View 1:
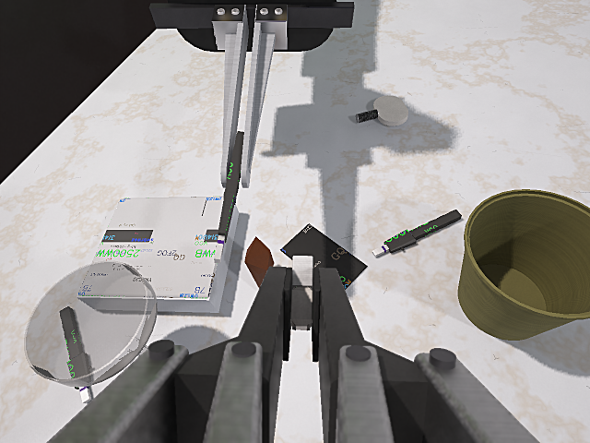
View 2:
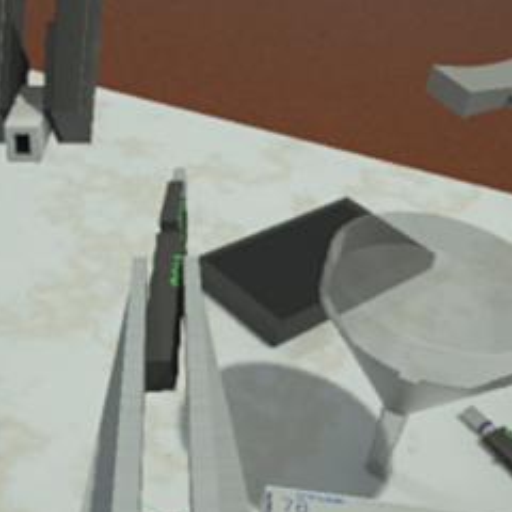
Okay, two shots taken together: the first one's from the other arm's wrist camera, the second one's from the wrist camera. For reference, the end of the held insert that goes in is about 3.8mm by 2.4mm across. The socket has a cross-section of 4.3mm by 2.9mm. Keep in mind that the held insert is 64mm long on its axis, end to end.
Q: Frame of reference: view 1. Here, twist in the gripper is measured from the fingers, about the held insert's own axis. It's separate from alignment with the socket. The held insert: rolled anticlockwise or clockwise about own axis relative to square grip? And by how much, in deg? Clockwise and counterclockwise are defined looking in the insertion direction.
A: Unclear from this view: probably between 15° clockwise and 14° anticlockwise. A closer look or another angle would help.
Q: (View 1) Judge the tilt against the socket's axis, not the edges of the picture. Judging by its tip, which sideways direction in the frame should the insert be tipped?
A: Right
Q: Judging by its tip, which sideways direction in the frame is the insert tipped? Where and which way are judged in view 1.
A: Left
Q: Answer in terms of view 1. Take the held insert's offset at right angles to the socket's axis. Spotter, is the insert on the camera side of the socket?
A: No
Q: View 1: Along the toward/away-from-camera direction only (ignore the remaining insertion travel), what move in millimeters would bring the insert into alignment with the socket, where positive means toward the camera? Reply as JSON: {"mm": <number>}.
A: {"mm": 10}
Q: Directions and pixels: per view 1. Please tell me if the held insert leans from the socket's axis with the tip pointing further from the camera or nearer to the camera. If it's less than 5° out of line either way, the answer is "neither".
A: neither
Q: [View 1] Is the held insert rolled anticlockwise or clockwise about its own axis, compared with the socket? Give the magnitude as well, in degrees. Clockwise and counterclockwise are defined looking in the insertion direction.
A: Can't tell exactly from this view: somewhere between 1° clockwise and 28° anticlockwise. I'd look again from closer, or from another side.
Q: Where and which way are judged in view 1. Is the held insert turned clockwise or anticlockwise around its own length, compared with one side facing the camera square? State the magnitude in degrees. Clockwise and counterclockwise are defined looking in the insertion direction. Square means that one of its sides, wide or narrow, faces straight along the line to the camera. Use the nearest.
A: Unclear from this view: probably between 28° clockwise and 18° anticlockwise. A closer look or another angle would help.
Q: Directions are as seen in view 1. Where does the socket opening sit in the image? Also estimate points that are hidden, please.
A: [302, 260]
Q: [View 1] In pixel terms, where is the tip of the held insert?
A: [217, 261]
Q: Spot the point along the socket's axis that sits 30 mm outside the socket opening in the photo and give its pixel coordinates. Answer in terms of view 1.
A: [304, 191]
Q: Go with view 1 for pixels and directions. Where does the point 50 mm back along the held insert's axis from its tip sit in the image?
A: [237, 159]
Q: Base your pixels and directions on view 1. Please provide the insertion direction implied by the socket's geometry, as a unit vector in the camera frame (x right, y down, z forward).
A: [-0.03, 0.86, -0.51]
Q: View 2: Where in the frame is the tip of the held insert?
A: [180, 175]
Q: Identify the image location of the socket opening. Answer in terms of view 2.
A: [22, 144]
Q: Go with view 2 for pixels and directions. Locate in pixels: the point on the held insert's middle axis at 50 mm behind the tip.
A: [164, 319]
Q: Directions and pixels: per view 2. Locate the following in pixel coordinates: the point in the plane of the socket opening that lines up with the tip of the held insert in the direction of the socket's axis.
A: [180, 172]
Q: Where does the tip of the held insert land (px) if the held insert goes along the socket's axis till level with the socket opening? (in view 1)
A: [216, 264]
